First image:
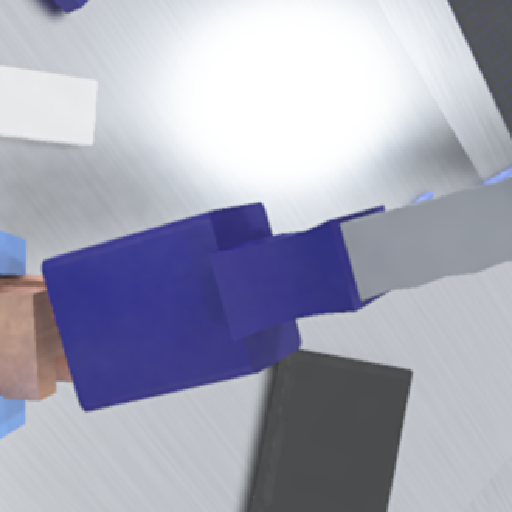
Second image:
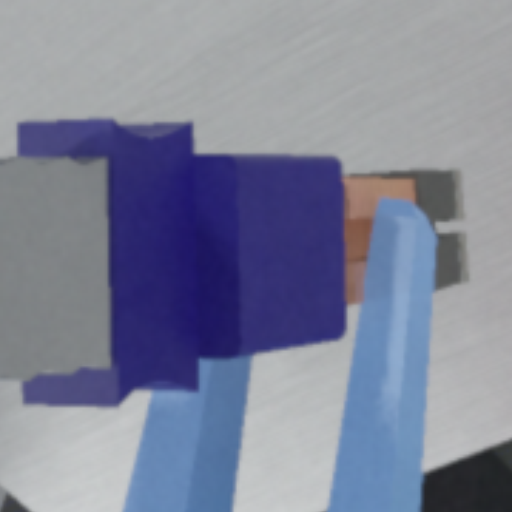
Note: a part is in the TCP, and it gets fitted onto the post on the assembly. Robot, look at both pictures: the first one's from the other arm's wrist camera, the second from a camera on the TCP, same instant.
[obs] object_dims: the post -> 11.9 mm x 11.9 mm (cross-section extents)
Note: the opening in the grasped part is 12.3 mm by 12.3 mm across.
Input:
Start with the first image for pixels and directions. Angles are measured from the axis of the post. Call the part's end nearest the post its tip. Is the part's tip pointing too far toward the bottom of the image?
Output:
Yes
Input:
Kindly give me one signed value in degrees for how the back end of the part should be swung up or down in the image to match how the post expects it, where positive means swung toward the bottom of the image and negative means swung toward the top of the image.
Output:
+15°
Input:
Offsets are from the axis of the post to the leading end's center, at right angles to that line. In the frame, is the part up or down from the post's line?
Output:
It's up from the line in the frame.
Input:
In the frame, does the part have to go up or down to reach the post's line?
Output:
It has to go down in the frame.
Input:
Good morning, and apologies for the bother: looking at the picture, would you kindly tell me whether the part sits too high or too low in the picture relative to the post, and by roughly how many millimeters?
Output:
Too high, by 1.4 mm
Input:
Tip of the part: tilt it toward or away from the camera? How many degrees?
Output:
Toward, 3°
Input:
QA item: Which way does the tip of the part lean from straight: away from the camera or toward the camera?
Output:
The tip leans 3° away from the camera.
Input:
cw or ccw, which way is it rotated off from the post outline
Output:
cw
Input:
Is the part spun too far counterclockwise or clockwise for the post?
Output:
Clockwise
